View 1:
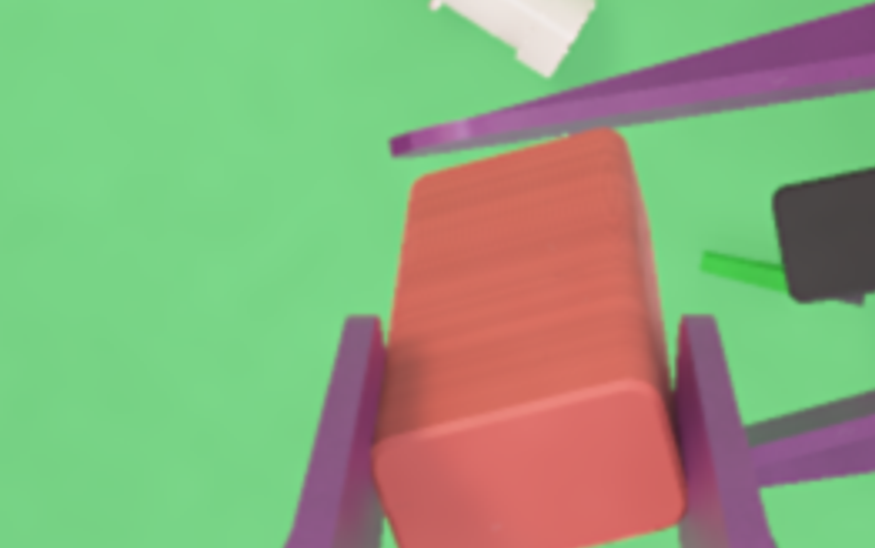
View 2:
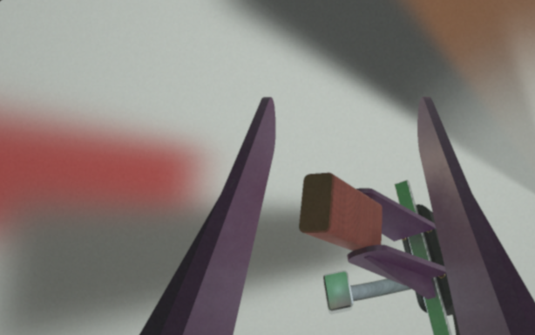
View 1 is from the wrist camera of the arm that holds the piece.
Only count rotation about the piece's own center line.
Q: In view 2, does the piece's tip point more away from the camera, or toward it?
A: Toward
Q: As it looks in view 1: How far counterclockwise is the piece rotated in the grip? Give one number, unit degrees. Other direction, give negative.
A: 16
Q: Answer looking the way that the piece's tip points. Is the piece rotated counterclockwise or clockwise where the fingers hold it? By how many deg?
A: Counterclockwise, 16 degrees
